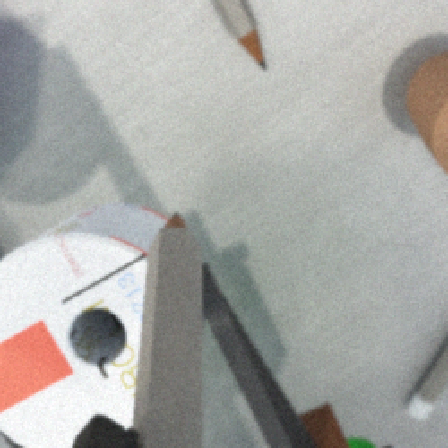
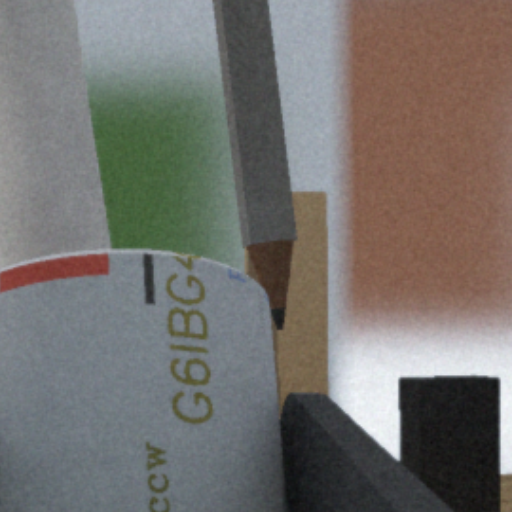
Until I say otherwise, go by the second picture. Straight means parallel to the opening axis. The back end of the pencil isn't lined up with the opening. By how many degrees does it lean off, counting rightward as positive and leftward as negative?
-2.9°

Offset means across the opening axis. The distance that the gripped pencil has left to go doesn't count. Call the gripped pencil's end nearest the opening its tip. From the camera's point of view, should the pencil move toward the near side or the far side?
Toward the near side.

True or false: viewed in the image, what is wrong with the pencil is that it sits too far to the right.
True

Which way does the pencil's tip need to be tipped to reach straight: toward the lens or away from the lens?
Toward the lens, by 18.0°.

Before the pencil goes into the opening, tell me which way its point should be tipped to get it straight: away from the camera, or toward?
Toward
